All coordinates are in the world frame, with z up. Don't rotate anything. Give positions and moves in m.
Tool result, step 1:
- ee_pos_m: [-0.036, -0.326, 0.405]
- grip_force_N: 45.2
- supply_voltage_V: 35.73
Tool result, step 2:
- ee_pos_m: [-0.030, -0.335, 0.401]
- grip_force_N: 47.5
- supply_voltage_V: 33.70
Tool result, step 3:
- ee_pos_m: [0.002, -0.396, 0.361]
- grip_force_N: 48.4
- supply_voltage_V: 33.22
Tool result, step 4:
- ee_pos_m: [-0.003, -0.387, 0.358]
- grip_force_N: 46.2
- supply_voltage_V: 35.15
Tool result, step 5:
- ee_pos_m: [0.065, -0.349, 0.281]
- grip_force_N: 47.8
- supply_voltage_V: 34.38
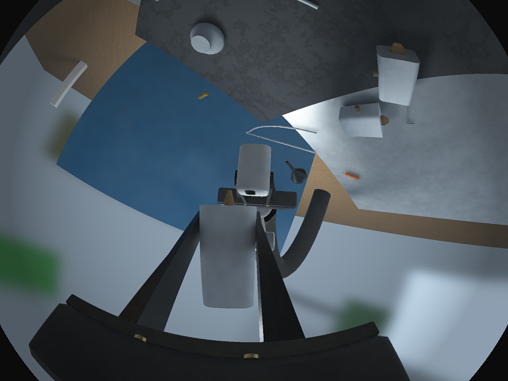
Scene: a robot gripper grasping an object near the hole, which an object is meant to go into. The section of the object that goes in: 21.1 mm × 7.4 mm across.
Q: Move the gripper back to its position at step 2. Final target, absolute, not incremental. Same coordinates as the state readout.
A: [-0.030, -0.335, 0.401]
